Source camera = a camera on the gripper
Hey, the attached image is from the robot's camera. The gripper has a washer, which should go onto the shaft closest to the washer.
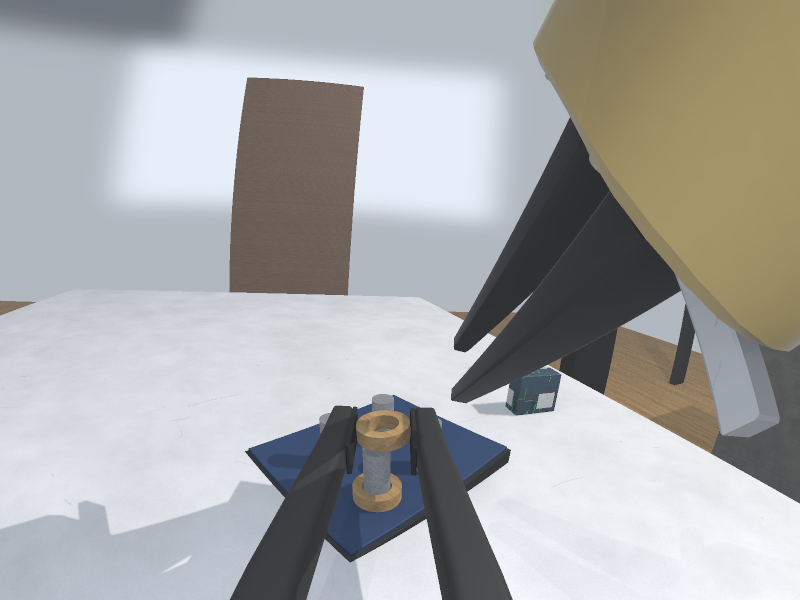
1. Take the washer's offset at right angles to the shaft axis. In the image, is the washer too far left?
No
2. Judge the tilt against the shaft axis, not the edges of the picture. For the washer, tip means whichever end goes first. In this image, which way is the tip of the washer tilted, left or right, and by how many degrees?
Right, 4 degrees
